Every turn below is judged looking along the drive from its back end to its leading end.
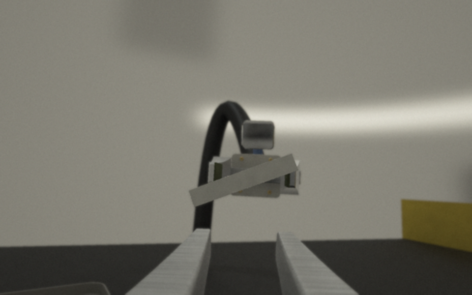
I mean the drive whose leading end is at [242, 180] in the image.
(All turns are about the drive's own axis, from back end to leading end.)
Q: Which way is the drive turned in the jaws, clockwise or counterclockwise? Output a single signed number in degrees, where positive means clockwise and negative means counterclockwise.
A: +22.4
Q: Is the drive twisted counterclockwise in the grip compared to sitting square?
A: no
